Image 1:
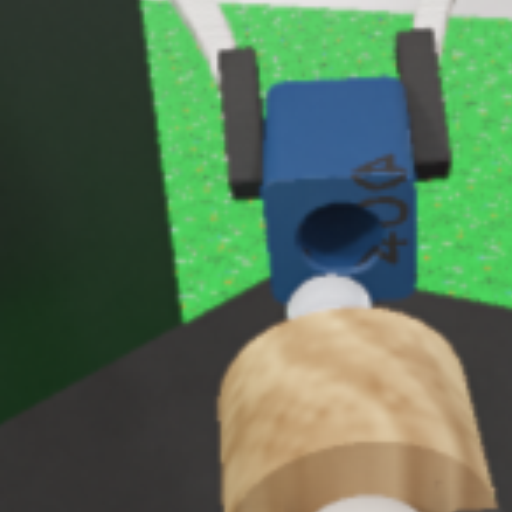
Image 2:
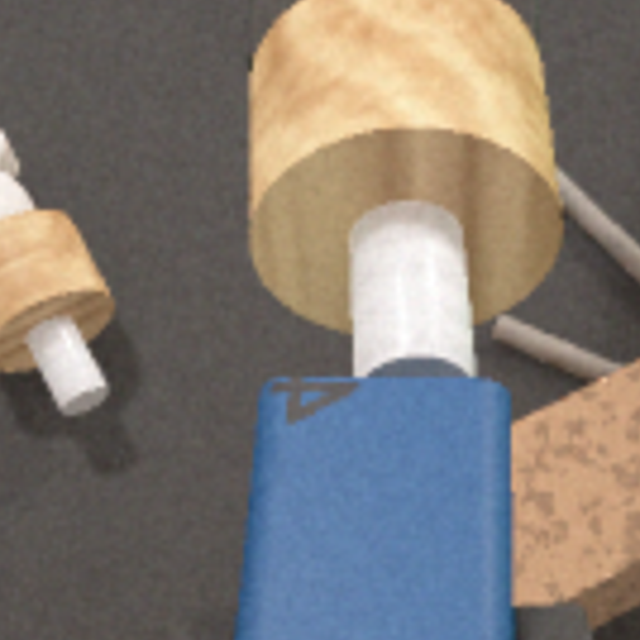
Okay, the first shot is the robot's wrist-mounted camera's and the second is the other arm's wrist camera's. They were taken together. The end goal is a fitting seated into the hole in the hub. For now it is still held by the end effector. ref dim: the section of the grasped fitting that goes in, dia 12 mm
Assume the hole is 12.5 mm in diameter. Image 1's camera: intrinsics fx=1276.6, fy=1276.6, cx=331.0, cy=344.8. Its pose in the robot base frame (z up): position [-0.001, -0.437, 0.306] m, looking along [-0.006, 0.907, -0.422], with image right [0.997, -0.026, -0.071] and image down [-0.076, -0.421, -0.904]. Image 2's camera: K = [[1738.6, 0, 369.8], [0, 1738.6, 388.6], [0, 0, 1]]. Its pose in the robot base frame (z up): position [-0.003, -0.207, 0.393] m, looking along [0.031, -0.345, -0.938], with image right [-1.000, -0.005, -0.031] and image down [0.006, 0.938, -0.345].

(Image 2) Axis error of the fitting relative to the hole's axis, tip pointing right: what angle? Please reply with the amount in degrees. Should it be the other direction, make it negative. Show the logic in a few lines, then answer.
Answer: Tip at (416, 391)
50 mm back along its center line: (393, 47)
If it were straight, that would be at (427, 47)
The difference has a component of 33.1 px left
At about 8.63 px/mm, that's 33.1 / 8.63 = 3.8 mm
Its back end leans asin(3.8 / 50) = 4° that way, so its tip points right
Answer: 4
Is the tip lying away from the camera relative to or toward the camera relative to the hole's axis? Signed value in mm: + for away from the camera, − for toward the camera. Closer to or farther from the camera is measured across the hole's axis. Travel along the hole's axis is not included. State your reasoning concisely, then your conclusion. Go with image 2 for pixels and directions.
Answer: Image 2: tip at (416, 391), hole at (388, 450)
Image 1: tip at (328, 306), hole at (340, 239)
Let g be the gap along the axis, d the offset away from image 2's camera, and s the offset to the right in image 2
s ≈ 2.4 mm
In image 2 it looks 6.0 mm out along the axis: 0.82 g - 0.58 d + 0.01 s = 6.0
In image 1 it looks 9.7 mm out along the axis: 0.61 g + 0.79 d + 0.05 s = 9.7
Solving: g = 10.3 mm, d = 4.2 mm
Answer: 4.2
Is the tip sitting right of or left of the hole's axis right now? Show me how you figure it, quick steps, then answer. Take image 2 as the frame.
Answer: Tip at (416, 391), hole at (388, 450)
Gap along the axis ≈ 10.3 mm
Pushed straight in, it lands at (413, 477)
Its miss has a component of 25.6 px right
Scale that way ≈ 10.65 px/mm
Offset = 25.6 / 10.65 = 2.4 mm
Answer: Right
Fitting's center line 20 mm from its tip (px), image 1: (342, 401)
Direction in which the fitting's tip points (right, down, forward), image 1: [-0.09, -0.66, 0.74]
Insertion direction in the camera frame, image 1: [-0.02, -0.67, 0.74]
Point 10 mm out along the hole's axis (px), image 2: (392, 366)
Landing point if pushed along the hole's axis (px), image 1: (327, 262)
